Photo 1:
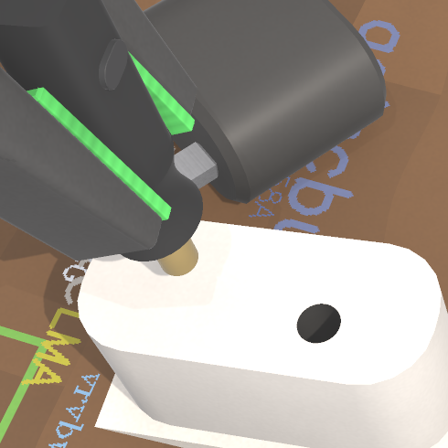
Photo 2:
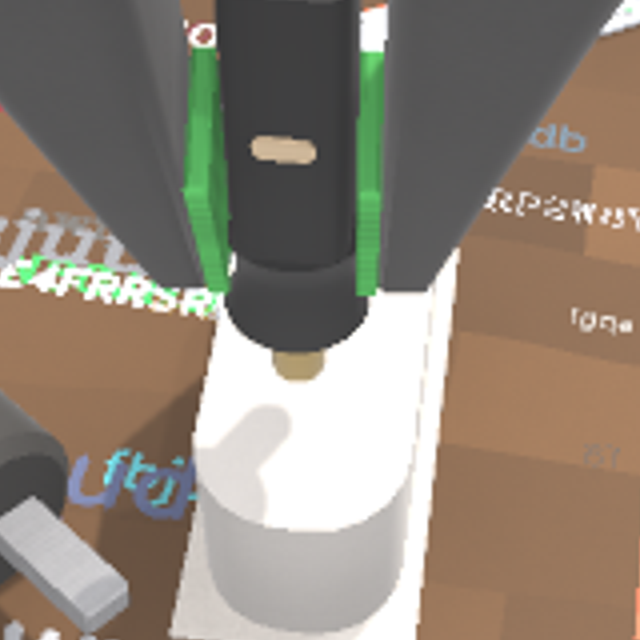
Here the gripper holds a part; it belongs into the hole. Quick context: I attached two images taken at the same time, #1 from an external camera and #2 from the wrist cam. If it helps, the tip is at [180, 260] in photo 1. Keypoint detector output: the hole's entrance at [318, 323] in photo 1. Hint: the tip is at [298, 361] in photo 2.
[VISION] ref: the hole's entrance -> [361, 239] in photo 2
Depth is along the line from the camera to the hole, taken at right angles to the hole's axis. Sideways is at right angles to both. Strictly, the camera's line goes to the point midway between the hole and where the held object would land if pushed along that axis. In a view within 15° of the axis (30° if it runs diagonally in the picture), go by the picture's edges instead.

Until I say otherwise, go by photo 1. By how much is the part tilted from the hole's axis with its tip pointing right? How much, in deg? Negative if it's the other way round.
0

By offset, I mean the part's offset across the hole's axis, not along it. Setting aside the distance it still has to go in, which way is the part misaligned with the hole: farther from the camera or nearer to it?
Farther

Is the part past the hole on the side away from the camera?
Yes

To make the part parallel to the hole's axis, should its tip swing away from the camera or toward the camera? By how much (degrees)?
0°

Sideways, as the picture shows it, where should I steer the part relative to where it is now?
Further right
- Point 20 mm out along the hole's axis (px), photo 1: [288, 254]
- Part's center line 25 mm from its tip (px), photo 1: [128, 168]
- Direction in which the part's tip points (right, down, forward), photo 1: [0.16, 0.57, 0.81]
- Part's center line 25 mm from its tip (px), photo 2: [295, 226]
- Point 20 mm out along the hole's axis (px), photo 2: [363, 133]
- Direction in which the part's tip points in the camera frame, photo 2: [-0.03, 0.62, 0.78]
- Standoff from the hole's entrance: 5.9 mm
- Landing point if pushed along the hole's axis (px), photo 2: [299, 389]
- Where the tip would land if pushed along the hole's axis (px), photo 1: [191, 279]

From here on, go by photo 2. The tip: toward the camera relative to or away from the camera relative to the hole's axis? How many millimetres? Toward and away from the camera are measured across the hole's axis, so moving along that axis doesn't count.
21.8 mm toward

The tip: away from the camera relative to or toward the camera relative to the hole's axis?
Toward
